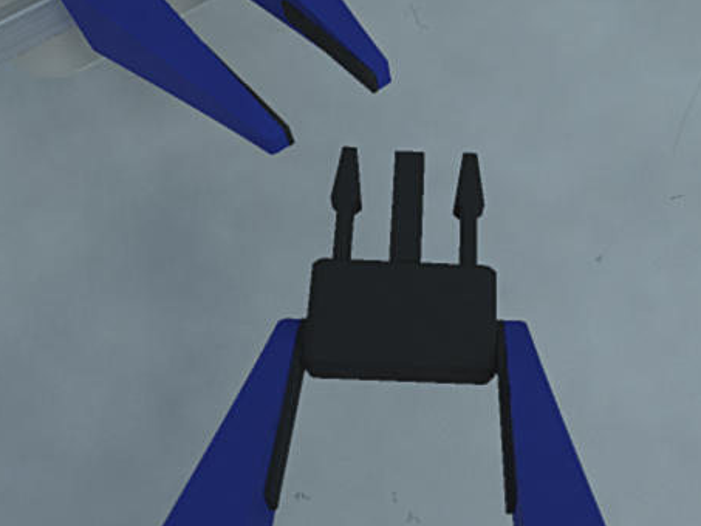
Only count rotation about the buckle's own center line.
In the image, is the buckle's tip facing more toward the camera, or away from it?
away
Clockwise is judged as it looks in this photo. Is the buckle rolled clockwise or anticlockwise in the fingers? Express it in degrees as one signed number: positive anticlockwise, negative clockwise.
-4
